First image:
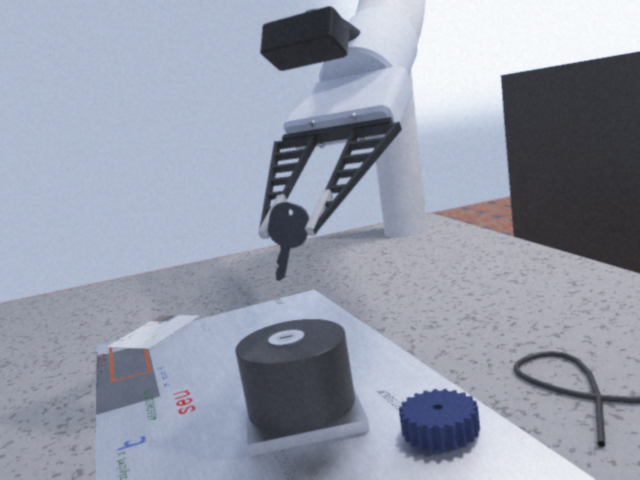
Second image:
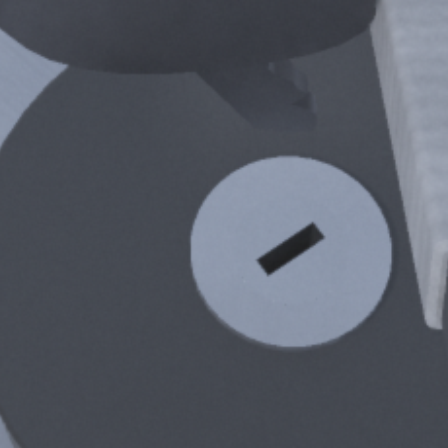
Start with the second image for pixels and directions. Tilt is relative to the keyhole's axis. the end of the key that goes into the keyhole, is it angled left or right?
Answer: right
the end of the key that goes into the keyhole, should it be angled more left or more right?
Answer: left
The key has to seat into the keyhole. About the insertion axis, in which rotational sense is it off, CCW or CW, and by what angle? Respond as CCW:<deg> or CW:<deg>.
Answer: CW:34
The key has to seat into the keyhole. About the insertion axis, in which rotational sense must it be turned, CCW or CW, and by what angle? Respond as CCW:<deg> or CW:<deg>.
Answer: CCW:34
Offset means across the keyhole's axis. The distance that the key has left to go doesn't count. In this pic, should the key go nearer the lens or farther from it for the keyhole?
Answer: Farther
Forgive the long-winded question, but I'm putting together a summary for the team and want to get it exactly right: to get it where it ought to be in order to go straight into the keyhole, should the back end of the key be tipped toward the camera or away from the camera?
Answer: Away
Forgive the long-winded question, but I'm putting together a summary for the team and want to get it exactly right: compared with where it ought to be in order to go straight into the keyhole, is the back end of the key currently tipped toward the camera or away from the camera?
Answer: Toward
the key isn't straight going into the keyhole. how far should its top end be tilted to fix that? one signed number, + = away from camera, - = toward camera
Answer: +12°
